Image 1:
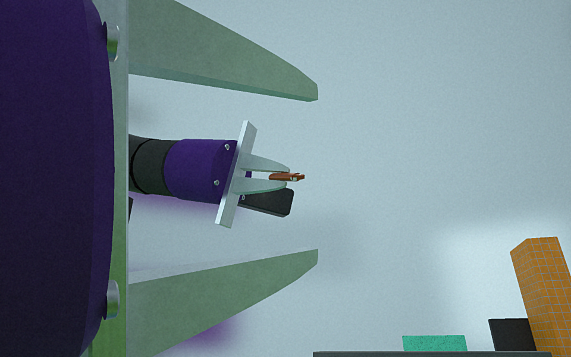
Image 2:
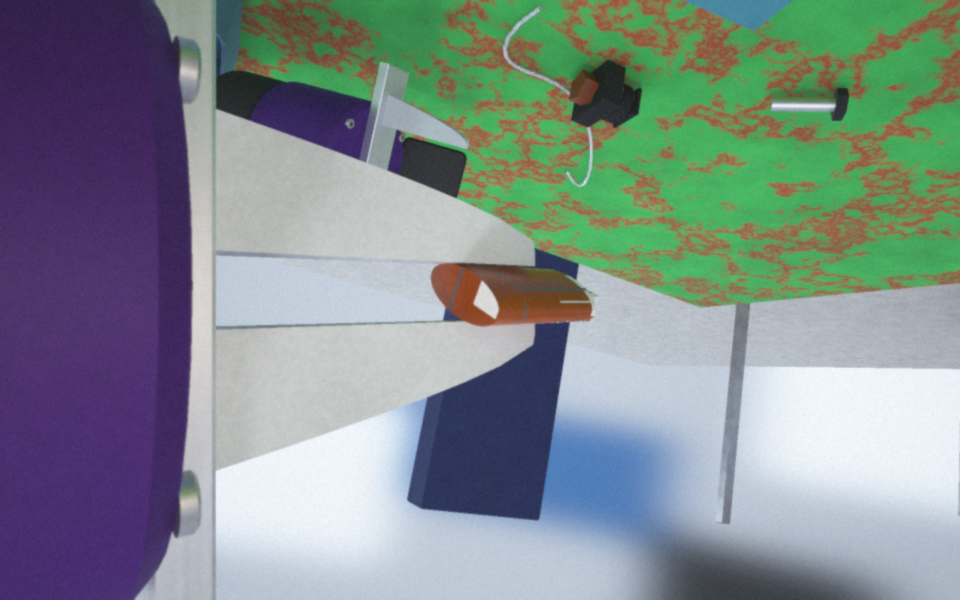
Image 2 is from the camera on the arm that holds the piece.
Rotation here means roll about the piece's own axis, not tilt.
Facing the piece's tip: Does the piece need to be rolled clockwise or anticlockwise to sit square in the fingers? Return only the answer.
clockwise
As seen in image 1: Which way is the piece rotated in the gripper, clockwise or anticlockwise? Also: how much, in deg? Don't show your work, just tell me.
26.6 degrees anticlockwise
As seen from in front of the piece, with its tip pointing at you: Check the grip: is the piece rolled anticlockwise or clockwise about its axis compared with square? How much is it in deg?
26.6 degrees anticlockwise
